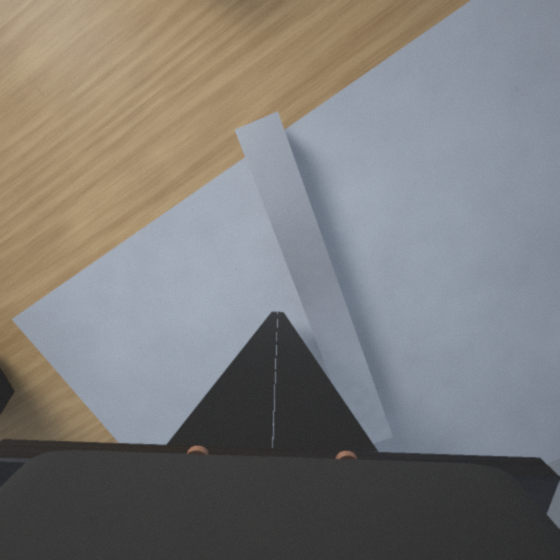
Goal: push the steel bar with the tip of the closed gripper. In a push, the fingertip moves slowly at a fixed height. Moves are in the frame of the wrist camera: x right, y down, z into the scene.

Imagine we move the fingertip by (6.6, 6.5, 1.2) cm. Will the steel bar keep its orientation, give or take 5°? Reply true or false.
false
